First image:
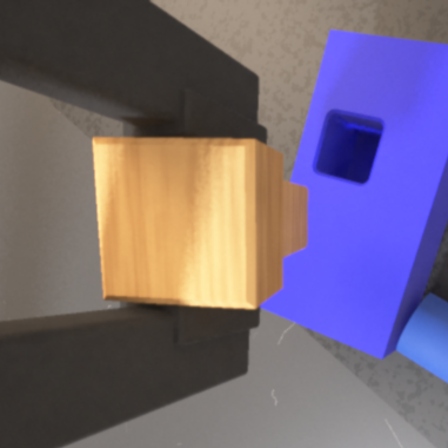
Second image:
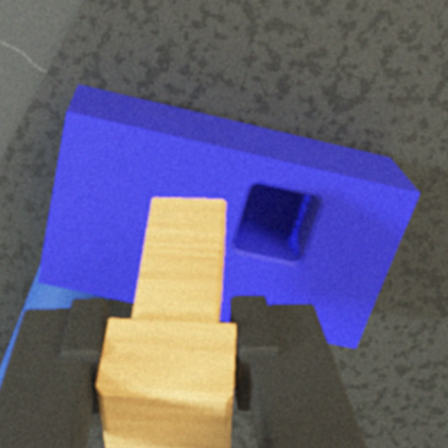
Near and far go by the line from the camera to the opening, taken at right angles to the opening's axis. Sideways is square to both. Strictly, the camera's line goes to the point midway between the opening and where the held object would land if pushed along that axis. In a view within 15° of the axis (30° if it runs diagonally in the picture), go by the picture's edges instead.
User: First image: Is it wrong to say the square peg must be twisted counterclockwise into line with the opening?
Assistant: Yes
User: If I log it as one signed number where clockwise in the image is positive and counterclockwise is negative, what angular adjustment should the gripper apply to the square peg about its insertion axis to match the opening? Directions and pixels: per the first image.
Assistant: 14°
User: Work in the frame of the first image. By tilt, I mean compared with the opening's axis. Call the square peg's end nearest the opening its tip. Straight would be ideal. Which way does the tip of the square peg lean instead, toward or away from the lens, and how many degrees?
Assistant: Away from the lens, 18°
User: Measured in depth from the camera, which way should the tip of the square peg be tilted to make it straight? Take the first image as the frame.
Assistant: Toward the camera
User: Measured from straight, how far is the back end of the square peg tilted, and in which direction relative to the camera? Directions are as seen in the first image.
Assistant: 18°, toward the camera
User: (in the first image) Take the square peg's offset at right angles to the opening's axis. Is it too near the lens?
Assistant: No
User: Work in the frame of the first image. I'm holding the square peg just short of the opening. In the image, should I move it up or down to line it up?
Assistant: up
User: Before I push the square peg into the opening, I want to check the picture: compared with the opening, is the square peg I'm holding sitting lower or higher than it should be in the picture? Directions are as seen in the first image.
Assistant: lower
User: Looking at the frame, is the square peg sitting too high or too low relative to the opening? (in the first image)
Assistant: Too low
